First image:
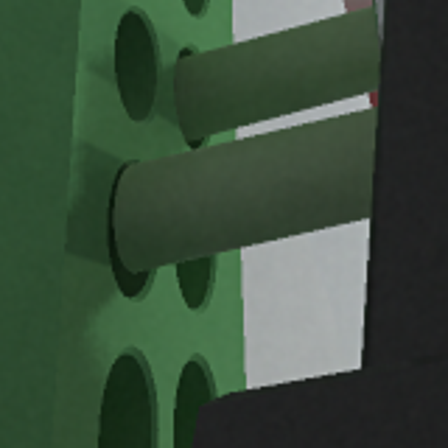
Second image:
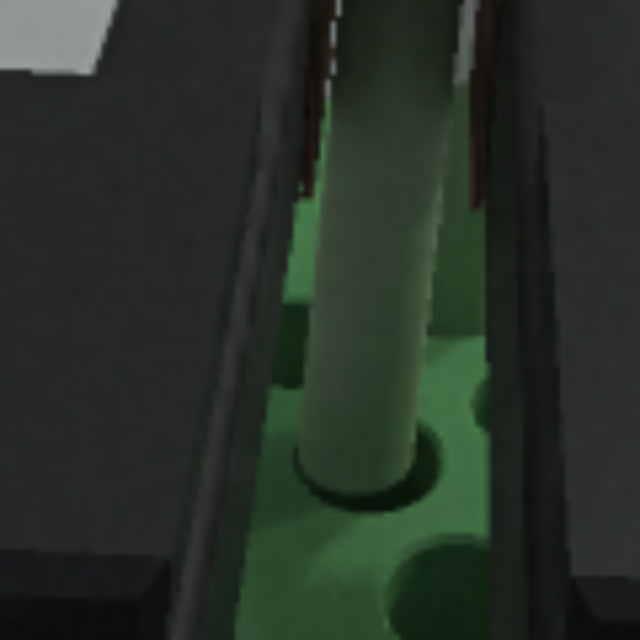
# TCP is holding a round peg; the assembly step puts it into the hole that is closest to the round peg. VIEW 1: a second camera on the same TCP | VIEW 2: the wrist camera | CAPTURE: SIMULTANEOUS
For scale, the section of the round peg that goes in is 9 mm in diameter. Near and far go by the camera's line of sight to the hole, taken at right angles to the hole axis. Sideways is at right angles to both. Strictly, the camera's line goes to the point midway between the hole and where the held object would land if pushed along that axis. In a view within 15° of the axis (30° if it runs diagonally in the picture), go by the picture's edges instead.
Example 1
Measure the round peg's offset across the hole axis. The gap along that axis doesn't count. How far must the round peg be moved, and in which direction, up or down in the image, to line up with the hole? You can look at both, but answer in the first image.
0.9 mm down
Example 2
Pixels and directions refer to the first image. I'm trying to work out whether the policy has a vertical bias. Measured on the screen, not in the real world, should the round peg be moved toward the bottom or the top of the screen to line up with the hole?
Bottom
